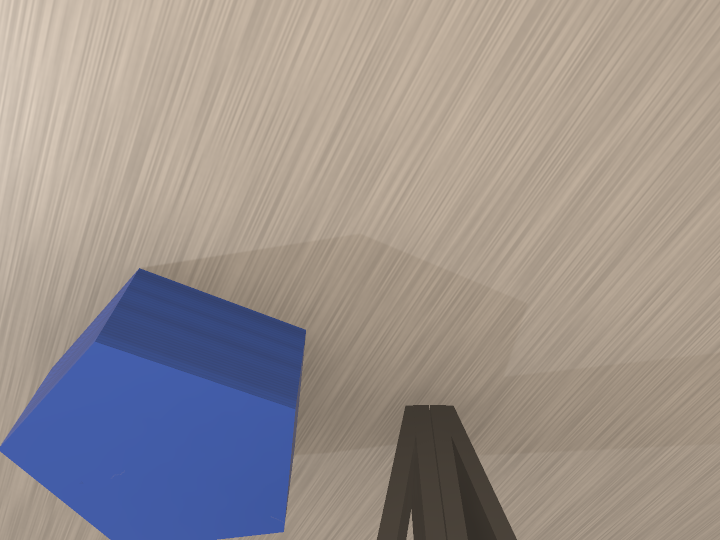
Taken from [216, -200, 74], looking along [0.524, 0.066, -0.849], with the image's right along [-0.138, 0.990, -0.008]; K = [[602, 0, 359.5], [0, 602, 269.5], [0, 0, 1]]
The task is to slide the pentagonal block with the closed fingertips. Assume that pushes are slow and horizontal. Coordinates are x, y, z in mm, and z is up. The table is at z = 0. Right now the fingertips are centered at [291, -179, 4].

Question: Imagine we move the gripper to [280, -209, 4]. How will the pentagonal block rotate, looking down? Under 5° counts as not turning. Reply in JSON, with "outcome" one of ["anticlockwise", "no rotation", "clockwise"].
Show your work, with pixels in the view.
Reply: The push goes from [426, 442] to [249, 372].
In the view, it goes mostly left.
The center of mass is at [176, 419]. Projected to the push's height, it's at [184, 399].
The push's line passes above the center of mass.
Pushing left, above the center of mass, turns it counterclockwise.
Answer: {"outcome": "anticlockwise"}
